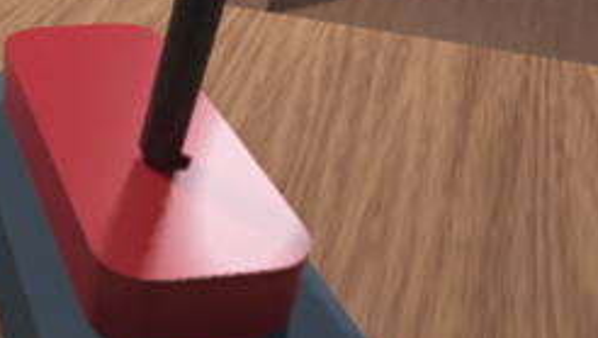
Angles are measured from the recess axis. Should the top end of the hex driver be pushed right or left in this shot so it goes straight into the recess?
Left.

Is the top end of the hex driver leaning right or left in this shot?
Right.

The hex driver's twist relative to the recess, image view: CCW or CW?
CCW

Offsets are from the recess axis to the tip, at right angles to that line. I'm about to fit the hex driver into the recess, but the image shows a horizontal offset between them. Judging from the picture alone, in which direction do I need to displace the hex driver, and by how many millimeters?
Right, 1.7 mm.

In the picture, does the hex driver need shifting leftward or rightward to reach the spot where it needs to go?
It needs shifting rightward.
